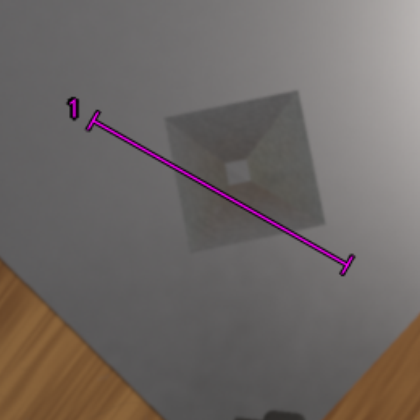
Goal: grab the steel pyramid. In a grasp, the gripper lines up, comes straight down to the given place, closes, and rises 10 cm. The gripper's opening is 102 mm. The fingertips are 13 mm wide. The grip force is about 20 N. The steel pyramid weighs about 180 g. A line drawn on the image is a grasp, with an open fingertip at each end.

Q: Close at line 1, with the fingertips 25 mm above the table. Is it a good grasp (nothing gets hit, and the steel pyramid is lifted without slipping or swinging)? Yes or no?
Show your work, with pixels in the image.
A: Open fingertips: [93, 120] and [347, 265]
Way in: clear.
Between the pads: nothing. They close 2 mm short of it.
Answer: No
